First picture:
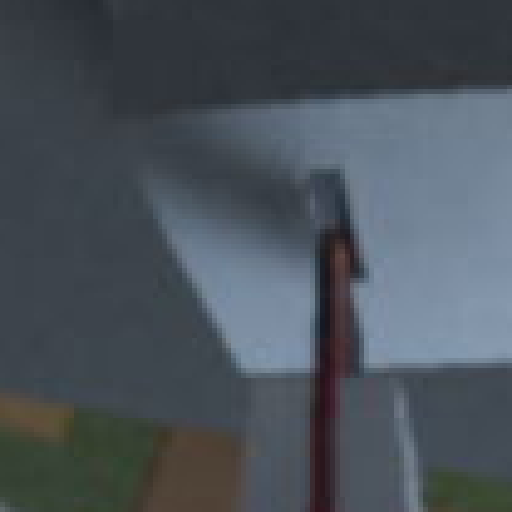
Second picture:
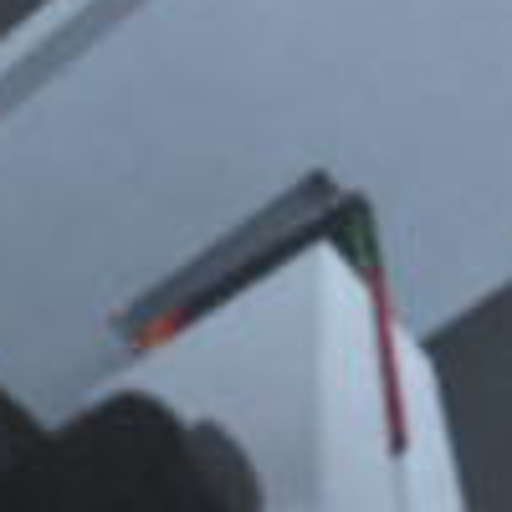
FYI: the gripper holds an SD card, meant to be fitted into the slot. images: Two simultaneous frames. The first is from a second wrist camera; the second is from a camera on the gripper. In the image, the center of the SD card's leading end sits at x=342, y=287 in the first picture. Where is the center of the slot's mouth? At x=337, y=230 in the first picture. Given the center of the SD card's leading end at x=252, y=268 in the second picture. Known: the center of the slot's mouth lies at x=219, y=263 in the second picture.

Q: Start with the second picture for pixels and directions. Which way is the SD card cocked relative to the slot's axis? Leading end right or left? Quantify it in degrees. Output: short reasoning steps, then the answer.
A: Leading end at x=252, y=268
10 mm back along its center line: x=252, y=335
If it were straight, that would be at x=260, y=329
The difference has a component of 8.8 px left
At about 12.49 px/mm, that's 8.8 / 12.49 = 0.7 mm
Its rear end leans asin(0.7 / 10) = 4° that way, so its leading end points right
Answer: 4° right

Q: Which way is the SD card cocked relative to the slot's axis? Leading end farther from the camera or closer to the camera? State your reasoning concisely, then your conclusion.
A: If it were straight, the SD card would be seen about 29° from end-on
It's seen about 32° from end-on
Its rear end leans 32 - 29 = 3° farther from the camera, so its leading end points closer to the camera
Answer: Closer

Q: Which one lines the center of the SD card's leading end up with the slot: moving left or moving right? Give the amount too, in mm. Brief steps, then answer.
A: Leading end at x=252, y=268, slot at x=219, y=263
Gap along the axis ≈ 5.2 mm
Pushed straight in, it lands at x=248, y=241
Its miss has a component of 31.2 px right
Scale that way ≈ 11.02 px/mm
Offset = 31.2 / 11.02 = 2.8 mm
Answer: 2.8 mm left

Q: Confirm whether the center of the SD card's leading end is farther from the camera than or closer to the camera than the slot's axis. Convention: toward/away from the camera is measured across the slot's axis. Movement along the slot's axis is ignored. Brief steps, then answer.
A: The second picture: leading end at x=252, y=268, slot at x=219, y=263
The first picture: leading end at x=342, y=287, slot at x=337, y=230
Let g be the gap along the axis, d the offset away from the second picture's camera, and s the offset to the right in the second picture
s ≈ 2.8 mm
In the second picture it looks 0.7 mm out along the axis: 0.48 g + 0.87 d - 0.02 s = 0.7
In the first picture it looks 6.2 mm out along the axis: 0.88 g - 0.2 d + 0.43 s = 6.2
Solving: g = 5.2 mm, d = -2.0 mm
Answer: Closer
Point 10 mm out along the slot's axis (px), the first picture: x=336, y=314
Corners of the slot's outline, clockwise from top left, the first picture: x=304, y=172, x=337, y=170, x=366, y=280, x=338, y=282
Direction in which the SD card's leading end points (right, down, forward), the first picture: [-0.03, -0.91, 0.41]
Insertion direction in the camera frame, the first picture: [-0.03, -0.94, 0.34]
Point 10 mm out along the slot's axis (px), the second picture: x=224, y=320
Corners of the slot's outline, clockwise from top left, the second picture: x=103, y=327, x=319, y=170, x=341, y=196, x=126, y=350
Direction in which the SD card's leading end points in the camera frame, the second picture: [0.00, -0.56, 0.83]
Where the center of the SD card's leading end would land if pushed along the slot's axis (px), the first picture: x=343, y=245
